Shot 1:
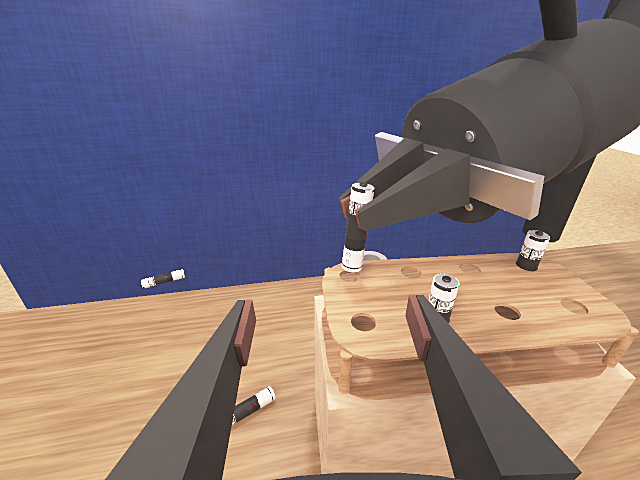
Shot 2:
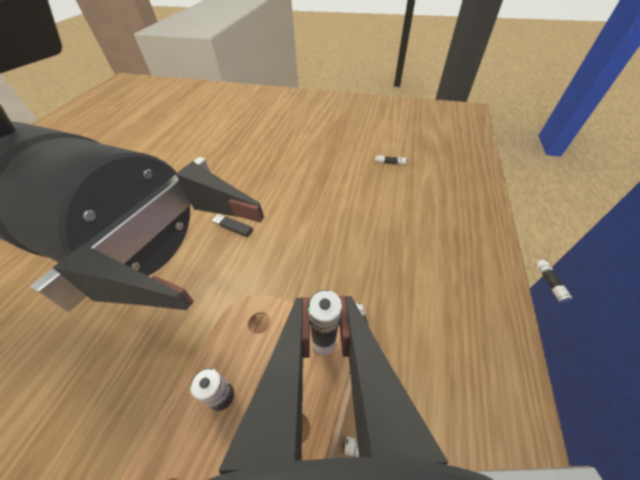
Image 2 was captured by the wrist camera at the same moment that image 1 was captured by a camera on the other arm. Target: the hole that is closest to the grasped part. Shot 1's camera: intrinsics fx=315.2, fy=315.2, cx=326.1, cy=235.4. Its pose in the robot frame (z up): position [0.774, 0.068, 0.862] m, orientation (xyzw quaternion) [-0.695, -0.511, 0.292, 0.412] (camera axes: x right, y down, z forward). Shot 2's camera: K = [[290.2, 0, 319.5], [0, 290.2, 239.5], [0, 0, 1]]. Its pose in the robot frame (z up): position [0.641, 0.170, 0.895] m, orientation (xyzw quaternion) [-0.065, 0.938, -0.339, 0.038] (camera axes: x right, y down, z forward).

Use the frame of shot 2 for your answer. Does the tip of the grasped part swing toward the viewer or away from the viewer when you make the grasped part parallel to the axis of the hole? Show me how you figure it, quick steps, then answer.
If it were straight, the grasped part would be seen about 20° from end-on
It's seen about 15° from end-on
Its upper end leans 20 - 15 = 5° toward the viewer, so its tip points away from the viewer
Answer: toward
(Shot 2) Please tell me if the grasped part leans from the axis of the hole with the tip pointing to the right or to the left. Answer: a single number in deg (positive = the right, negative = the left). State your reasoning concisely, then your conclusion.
Tip at [323, 342]
30 mm back along its center line: [324, 319]
If it were straight, that would be at [322, 312]
The difference has a component of 1.7 px to the right
At about 2.79 px/mm, that's 1.7 / 2.79 = 0.6 mm
Its upper end leans asin(0.6 / 30) = 1° that way, so its tip points to the left
Answer: -1
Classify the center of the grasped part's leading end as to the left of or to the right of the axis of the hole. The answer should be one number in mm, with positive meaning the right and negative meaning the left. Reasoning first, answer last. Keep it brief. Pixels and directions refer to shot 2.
Tip at [323, 342], hole at [324, 345]
Gap along the axis ≈ 5.4 mm
Pushed straight in, it lands at [324, 347]
Its miss has a component of 0.8 px to the left
Scale that way ≈ 2.19 px/mm
Offset = 0.8 / 2.19 = 0.4 mm
Answer: -0.4
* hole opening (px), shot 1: [349, 275]
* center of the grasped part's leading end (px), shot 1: [351, 267]
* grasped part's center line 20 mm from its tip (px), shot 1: [356, 232]
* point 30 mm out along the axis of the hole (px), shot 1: [352, 225]
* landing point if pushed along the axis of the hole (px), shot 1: [351, 275]
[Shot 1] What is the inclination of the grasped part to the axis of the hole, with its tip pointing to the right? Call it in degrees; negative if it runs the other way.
-4
